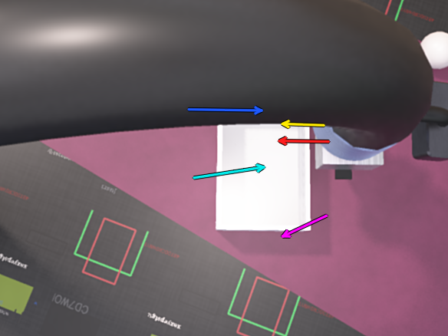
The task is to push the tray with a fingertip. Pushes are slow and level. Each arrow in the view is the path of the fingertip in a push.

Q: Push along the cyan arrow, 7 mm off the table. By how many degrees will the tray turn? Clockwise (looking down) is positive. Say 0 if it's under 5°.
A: 0
